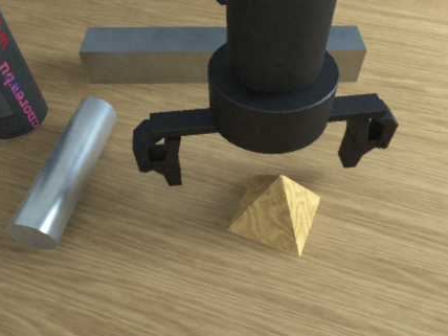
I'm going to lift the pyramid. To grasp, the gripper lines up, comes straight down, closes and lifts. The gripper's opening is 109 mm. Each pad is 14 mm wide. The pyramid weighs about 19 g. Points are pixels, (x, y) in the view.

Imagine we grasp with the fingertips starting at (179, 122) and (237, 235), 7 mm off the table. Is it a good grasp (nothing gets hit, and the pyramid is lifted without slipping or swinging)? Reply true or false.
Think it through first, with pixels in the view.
Way in: clear.
The fingers overlap it by 5 mm from their tips.
They only catch its edge, so the first finger pushes it aside.
Answer: false
